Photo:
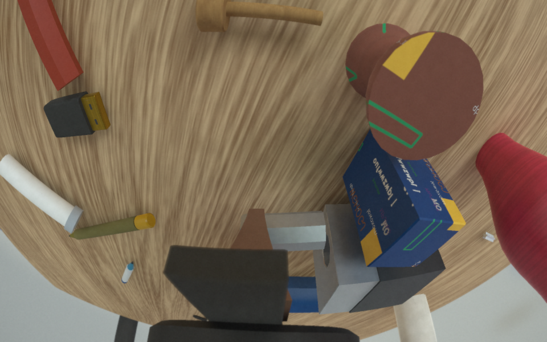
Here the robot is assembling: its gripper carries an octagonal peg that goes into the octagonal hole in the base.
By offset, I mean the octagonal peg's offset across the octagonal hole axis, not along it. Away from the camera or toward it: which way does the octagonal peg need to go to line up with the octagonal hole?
away

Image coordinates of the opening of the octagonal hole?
(325, 250)

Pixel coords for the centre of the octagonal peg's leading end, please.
(322, 229)

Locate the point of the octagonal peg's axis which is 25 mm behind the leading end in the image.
(271, 232)

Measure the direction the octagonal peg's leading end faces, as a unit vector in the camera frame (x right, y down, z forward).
[1.00, -0.05, -0.04]

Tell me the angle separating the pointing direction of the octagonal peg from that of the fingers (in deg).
90.0°

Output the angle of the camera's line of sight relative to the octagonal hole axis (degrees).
77.6°

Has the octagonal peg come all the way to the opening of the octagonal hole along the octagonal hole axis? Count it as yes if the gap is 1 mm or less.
No

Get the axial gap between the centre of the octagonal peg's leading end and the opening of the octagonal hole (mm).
7 mm

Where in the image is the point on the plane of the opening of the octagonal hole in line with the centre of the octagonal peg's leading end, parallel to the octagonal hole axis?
(336, 229)

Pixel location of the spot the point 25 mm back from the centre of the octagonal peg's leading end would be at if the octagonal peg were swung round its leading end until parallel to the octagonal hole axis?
(271, 230)

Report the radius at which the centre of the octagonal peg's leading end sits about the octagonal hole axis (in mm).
28 mm
